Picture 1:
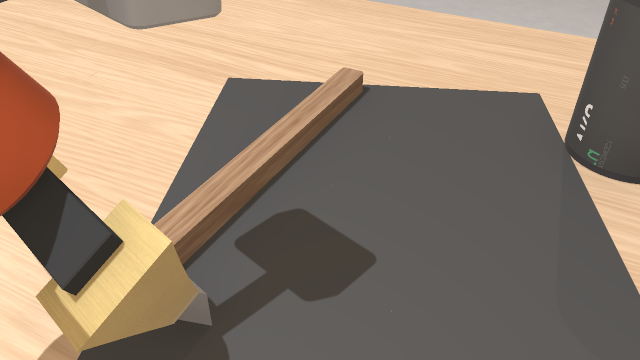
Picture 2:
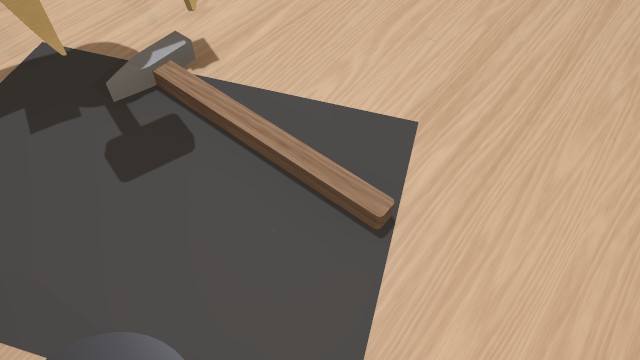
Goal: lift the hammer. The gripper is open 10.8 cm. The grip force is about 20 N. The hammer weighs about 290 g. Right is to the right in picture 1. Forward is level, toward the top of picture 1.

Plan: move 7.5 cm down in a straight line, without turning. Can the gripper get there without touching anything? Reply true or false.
false
